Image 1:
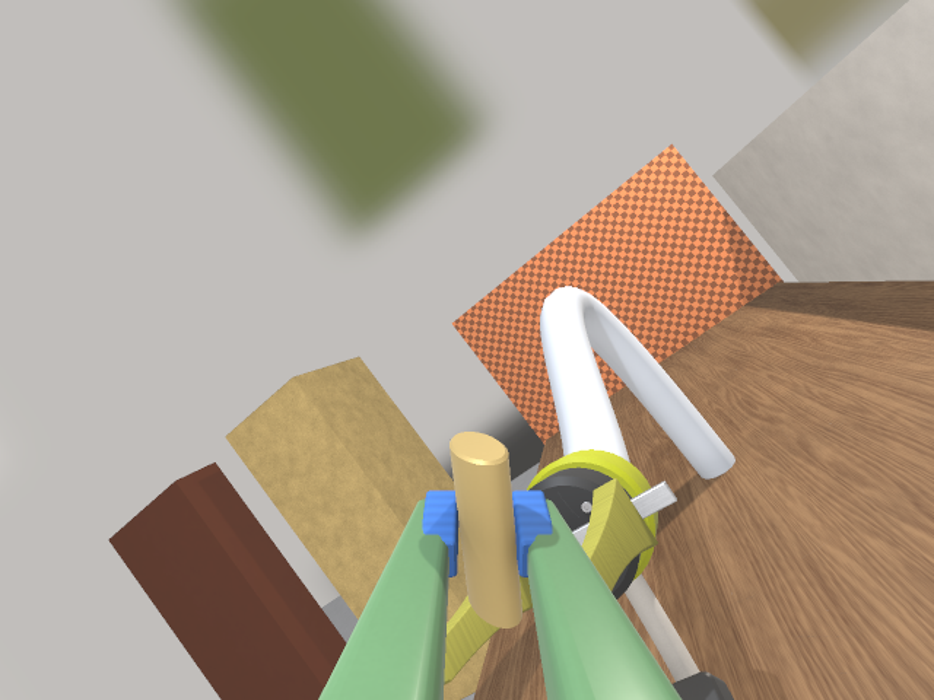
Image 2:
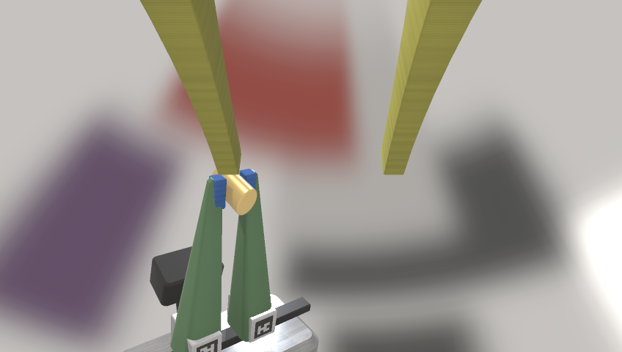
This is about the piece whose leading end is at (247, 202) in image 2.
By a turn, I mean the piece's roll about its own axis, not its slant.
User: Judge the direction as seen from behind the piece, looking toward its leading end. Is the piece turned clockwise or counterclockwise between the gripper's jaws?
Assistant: Counterclockwise
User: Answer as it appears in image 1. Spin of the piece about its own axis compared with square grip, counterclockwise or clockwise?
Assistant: Counterclockwise
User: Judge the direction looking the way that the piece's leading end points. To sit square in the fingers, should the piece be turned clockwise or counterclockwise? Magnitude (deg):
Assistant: Clockwise, 30°
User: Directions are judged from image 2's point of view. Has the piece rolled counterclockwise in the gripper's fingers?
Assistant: No
